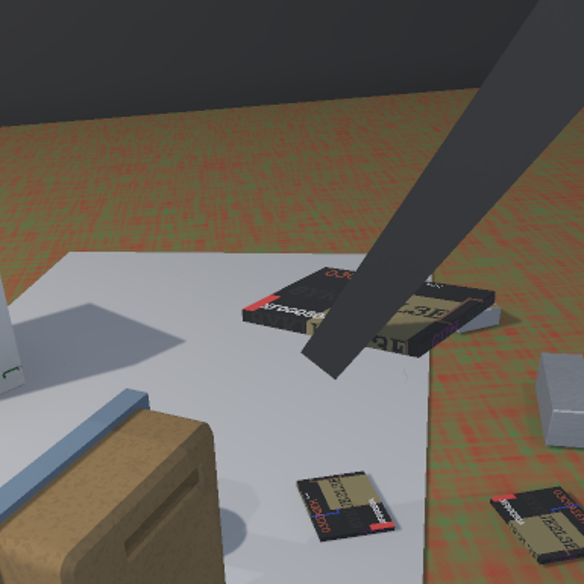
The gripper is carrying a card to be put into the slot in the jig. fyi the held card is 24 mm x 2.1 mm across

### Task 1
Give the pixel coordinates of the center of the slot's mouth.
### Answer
[167, 510]
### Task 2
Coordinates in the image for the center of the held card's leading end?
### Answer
[285, 292]
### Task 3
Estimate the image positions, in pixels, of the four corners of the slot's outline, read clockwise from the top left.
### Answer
[200, 466], [202, 482], [129, 559], [126, 543]
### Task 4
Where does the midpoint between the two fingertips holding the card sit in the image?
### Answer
[353, 321]
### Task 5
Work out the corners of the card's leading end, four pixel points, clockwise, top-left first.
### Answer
[240, 308], [324, 266], [324, 278], [241, 321]
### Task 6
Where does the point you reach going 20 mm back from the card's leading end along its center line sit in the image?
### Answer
[388, 310]
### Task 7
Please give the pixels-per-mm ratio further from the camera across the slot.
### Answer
2.7
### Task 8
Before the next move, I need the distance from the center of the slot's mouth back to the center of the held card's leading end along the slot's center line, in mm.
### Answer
14
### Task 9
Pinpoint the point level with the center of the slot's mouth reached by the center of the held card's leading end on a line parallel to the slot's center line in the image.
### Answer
[215, 283]
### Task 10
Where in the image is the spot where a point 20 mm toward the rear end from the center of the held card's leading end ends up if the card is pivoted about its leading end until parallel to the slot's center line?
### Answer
[398, 307]
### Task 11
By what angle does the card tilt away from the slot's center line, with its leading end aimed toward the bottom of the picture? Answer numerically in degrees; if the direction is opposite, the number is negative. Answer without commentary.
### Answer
-3.7
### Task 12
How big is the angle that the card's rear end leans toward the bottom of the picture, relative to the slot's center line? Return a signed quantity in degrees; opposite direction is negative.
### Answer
3.7
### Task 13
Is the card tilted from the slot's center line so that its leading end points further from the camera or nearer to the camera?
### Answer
further
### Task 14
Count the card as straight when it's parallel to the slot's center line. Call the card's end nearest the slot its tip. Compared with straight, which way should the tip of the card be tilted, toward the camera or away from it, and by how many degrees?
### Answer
Toward the camera, 11.4°
